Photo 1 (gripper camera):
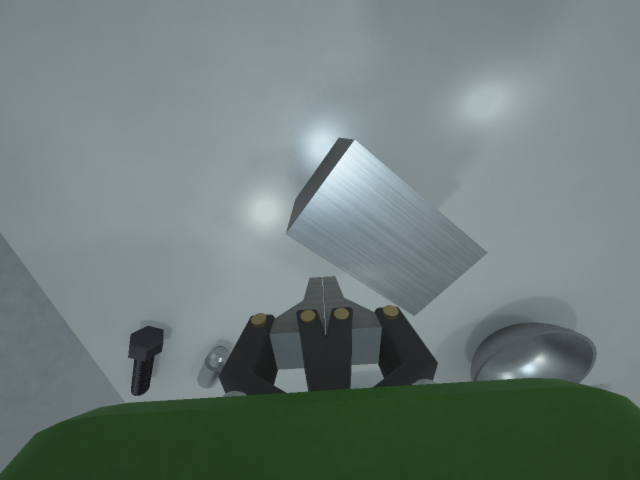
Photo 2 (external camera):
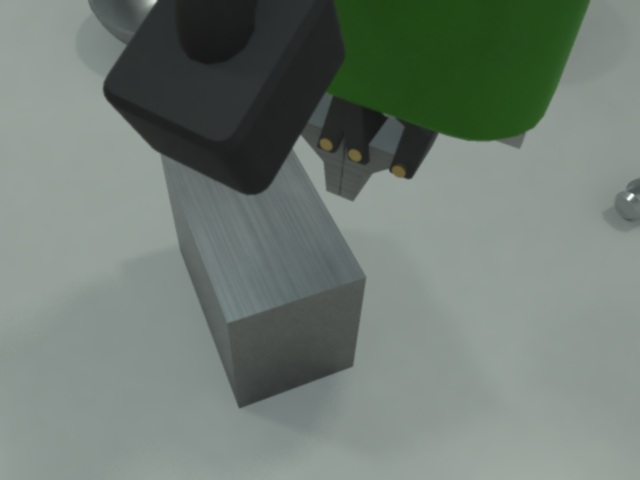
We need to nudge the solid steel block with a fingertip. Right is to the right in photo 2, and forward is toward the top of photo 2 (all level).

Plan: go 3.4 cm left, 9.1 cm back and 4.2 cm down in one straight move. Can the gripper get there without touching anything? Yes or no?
Yes
